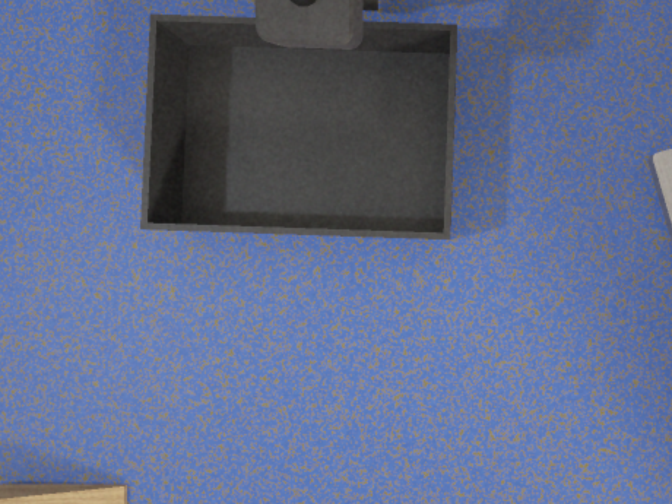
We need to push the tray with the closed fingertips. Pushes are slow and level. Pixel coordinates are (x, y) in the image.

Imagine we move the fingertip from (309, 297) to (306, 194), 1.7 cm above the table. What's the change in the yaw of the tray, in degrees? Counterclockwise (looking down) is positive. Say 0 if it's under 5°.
0
